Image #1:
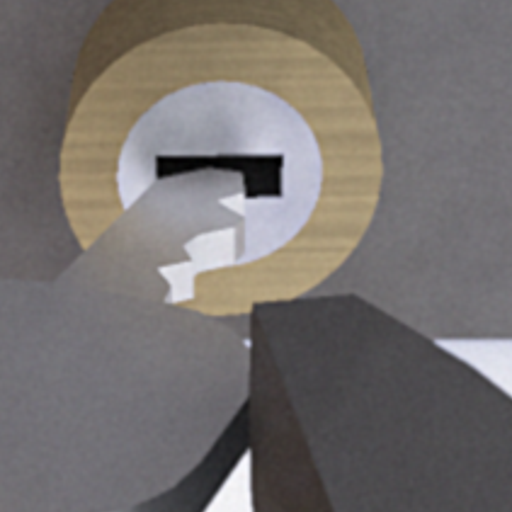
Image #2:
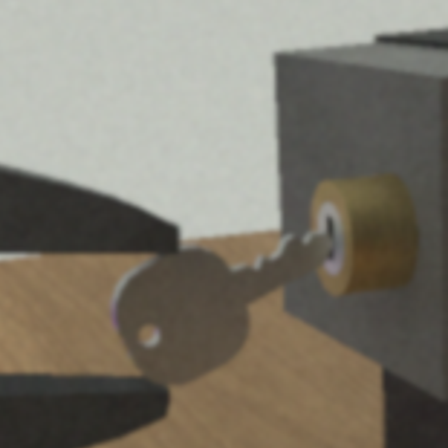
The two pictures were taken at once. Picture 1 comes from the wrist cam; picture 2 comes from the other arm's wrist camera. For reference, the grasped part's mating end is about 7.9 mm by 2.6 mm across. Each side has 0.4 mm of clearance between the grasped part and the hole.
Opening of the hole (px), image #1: (219, 176)
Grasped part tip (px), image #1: (225, 188)
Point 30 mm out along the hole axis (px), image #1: (222, 414)
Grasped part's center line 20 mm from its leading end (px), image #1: (106, 317)
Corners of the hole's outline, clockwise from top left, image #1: (155, 155), (283, 153), (282, 197), (156, 199)
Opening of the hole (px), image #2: (330, 238)
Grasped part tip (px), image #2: (328, 237)
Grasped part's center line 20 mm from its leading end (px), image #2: (237, 286)
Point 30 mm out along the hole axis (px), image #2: (181, 257)
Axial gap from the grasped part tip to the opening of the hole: 0.6 mm
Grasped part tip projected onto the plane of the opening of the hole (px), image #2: (331, 237)
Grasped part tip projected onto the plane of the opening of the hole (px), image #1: (225, 184)
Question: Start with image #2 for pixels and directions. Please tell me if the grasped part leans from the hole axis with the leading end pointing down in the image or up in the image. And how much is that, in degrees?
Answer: 21° up
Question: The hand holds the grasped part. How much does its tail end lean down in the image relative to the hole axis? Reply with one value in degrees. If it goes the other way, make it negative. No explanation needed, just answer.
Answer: 21
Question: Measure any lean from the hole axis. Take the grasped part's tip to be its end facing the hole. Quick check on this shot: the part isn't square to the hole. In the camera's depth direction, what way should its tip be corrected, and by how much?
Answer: Away from the camera, 6°
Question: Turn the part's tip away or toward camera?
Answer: away
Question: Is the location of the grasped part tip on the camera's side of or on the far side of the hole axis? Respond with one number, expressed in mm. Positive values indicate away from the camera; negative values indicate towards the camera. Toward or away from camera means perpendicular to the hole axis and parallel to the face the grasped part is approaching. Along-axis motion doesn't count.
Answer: -0.7
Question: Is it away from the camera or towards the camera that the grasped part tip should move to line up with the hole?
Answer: Away
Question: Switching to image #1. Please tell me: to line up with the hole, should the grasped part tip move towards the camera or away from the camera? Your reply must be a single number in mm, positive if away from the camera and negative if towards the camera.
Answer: -0.6
